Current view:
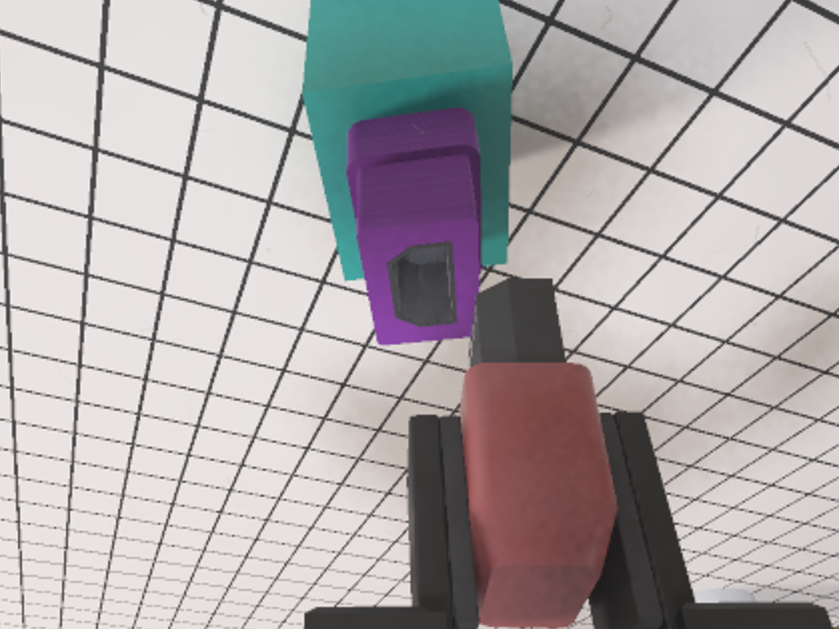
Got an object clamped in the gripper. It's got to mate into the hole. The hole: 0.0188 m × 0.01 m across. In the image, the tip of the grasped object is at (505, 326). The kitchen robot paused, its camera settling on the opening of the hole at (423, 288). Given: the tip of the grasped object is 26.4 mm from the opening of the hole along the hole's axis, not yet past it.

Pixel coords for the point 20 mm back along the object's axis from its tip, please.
(518, 439)
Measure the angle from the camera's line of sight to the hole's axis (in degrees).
44
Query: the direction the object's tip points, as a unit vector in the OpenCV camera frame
[0.04, -0.81, 0.59]
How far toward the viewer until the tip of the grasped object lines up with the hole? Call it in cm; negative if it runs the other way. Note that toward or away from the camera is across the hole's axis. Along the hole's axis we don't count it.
-1.6
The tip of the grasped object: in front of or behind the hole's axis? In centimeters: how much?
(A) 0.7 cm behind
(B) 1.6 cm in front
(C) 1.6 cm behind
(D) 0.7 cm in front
B
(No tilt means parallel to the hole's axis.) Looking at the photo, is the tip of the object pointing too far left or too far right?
It's pointing too far right.
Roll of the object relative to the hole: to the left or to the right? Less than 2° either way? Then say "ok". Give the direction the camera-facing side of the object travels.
right
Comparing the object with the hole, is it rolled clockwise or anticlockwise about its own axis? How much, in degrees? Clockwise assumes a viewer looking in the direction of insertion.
7° clockwise
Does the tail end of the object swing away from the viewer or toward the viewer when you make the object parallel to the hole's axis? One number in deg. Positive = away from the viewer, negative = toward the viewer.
2
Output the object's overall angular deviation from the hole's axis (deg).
2
